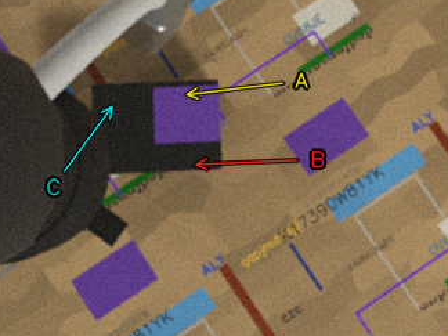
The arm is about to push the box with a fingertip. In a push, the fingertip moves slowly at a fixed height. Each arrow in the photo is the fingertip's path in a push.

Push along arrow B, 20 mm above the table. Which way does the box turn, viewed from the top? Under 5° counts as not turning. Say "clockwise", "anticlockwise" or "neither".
clockwise
